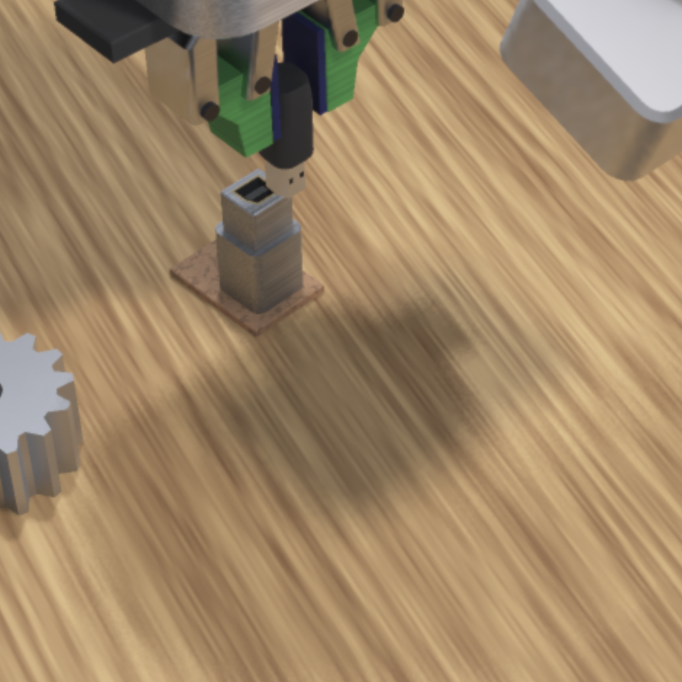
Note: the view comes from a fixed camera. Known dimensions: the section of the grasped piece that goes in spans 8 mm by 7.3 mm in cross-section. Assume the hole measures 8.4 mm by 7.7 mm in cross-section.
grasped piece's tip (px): [287, 186]
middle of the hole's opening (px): [256, 191]
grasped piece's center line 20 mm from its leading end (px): [285, 128]
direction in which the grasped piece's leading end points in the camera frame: [-0.10, 0.69, 0.72]
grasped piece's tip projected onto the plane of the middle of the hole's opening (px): [288, 214]
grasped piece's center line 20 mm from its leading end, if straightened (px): [284, 126]
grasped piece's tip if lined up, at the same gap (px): [254, 163]
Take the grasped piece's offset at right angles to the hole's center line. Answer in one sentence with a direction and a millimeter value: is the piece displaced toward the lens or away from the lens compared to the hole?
It is displaced 9.6 mm toward the lens.
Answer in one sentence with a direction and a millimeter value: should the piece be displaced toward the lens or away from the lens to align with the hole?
It should be displaced 9.6 mm away from the lens.
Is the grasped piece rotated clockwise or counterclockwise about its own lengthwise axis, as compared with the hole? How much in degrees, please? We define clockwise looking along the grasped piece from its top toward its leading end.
3° clockwise
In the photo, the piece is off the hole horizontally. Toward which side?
The right side
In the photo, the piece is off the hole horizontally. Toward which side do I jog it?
The left side
